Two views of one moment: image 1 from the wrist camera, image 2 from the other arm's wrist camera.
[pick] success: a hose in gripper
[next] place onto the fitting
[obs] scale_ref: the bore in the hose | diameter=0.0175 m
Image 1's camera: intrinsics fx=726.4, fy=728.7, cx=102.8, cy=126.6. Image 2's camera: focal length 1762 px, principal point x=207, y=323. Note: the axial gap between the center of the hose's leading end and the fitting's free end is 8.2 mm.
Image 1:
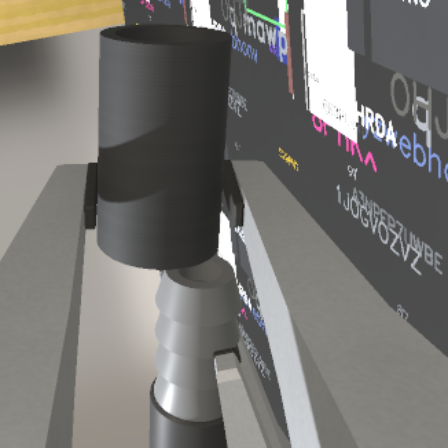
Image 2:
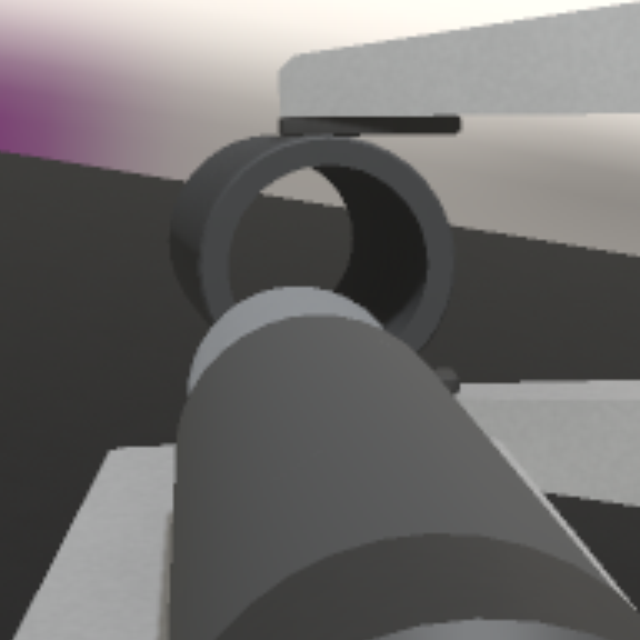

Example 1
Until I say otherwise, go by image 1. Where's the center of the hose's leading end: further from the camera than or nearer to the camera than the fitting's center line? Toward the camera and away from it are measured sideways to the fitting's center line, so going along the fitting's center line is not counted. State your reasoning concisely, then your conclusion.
Leading end at x=157, y=242, fitting at x=199, y=269
Gap along the axis ≈ 8.2 mm
Pushed straight on, it lands at x=156, y=280
Its miss has a component of 12.6 px nearer to the camera
Scale that way ≈ 2.82 px/mm
Offset = 12.6 / 2.82 = 4.5 mm
Answer: nearer
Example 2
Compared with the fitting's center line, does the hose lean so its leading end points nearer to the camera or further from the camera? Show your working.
If it were straight, the hose would be seen about 60° from end-on
It's seen about 65° from end-on
Its back end leans 65 - 60 = 5° further from the camera, so its leading end points nearer to the camera
Answer: nearer
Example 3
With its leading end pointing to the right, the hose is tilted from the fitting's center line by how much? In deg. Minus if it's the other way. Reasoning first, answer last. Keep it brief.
Leading end at x=157, y=242
30 mm back along its center line: x=163, y=84
If it were straight, that would be at x=159, y=88
The difference has a component of 3.5 px to the right
At about 5.79 px/mm, that's 3.5 / 5.79 = 0.6 mm
Its back end leans asin(0.6 / 30) = 1° that way, so its leading end points to the left
Answer: -1
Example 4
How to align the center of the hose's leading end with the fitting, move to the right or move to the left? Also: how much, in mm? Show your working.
Leading end at x=157, y=242, fitting at x=199, y=269
Gap along the axis ≈ 8.2 mm
Pushed straight on, it lands at x=156, y=280
Its miss has a component of 42.5 px to the left
Scale that way ≈ 5.23 px/mm
Offset = 42.5 / 5.23 = 8.1 mm
Answer: 8.1 mm right
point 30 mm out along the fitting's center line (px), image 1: x=205, y=125
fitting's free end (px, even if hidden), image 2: x=291, y=379
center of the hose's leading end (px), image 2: x=328, y=266
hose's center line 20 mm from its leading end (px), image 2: x=296, y=250
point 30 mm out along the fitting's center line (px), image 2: x=274, y=328
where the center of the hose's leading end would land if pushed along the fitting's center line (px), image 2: x=336, y=276
